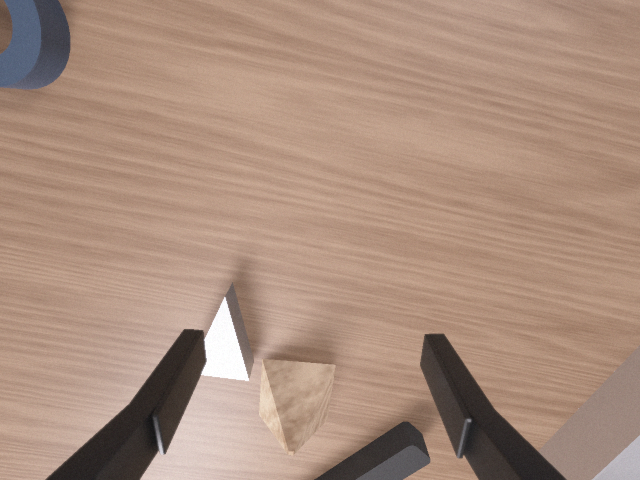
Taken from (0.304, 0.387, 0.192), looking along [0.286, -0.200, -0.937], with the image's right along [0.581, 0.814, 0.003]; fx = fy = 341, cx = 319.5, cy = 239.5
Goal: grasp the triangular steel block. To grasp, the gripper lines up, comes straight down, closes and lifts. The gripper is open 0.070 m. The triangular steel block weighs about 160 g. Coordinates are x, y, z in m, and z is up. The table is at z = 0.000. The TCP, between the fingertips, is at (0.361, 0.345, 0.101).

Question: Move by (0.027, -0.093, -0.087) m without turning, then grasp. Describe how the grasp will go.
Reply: It's held firmly, and lifts cleanly.
